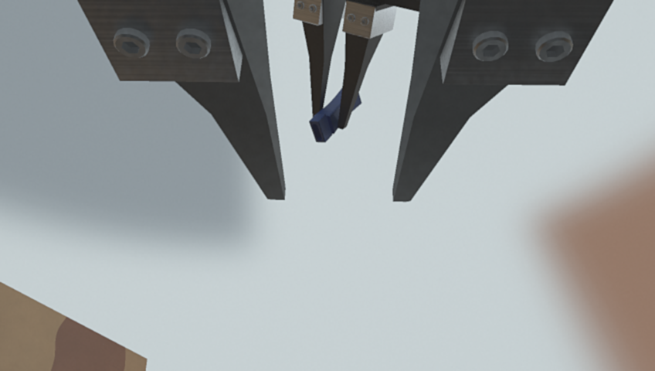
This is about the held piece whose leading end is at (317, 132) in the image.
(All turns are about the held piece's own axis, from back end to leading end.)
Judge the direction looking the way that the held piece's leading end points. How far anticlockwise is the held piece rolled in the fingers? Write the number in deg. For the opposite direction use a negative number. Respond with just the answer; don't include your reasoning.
-19

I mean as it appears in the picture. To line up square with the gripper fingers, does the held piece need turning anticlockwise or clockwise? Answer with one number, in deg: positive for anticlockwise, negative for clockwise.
-19

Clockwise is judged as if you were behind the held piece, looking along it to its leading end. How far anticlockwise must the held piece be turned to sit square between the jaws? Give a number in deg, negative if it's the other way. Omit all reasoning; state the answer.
19
